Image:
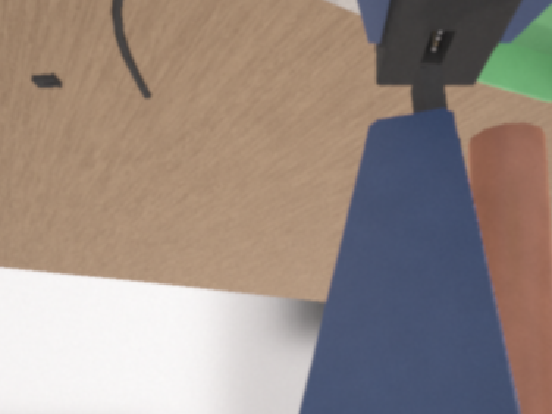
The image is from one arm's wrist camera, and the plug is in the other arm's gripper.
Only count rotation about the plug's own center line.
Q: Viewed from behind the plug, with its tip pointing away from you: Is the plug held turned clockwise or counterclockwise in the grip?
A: Clockwise

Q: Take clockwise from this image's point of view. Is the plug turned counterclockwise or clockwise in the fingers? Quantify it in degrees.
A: 20° clockwise
